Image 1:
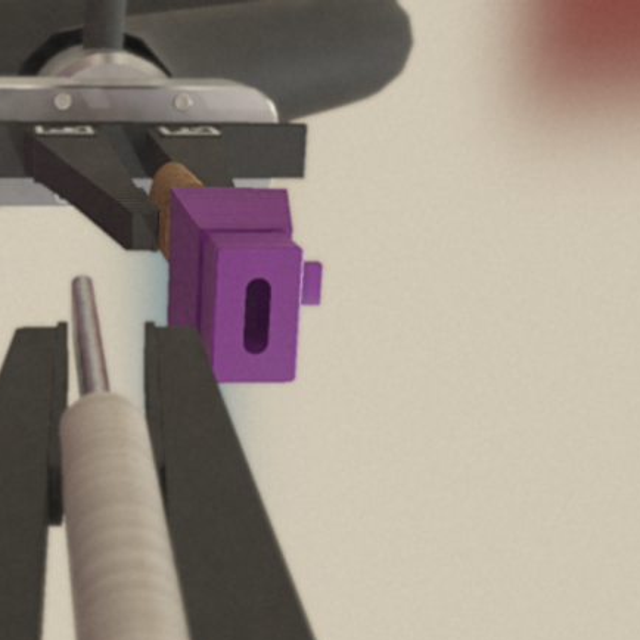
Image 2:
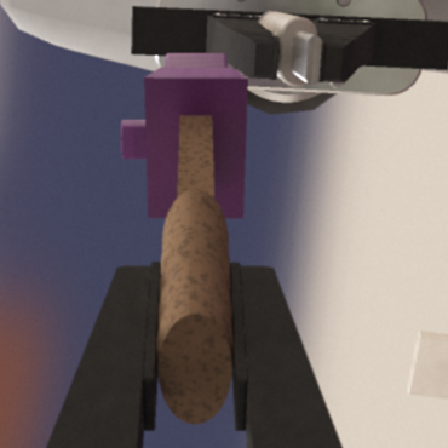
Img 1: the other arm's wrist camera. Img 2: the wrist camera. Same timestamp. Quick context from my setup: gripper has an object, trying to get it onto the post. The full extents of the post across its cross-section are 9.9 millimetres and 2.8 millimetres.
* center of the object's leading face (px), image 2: (196, 99)
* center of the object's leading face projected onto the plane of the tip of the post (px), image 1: (271, 354)
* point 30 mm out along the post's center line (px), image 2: (335, 71)
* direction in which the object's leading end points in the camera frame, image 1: [0.08, 0.29, -0.95]
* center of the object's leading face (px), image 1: (257, 316)
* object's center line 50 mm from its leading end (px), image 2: (195, 221)
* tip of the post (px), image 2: (313, 60)
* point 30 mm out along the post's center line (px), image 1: (67, 202)
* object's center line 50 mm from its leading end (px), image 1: (199, 243)
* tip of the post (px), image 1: (82, 310)
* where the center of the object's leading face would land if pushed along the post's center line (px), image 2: (195, 94)
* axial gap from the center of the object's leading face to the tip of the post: 9.4 mm

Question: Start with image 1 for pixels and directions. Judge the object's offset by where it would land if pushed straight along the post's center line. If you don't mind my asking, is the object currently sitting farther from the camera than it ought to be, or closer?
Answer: farther

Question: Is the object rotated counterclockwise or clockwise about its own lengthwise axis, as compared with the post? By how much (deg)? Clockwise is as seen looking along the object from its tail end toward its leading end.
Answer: counterclockwise, 2 deg

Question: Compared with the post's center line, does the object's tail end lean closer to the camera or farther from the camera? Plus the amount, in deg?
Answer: farther, 16 deg

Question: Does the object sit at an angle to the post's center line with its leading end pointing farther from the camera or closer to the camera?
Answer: closer
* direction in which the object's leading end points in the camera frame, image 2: [-0.01, -0.55, 0.84]
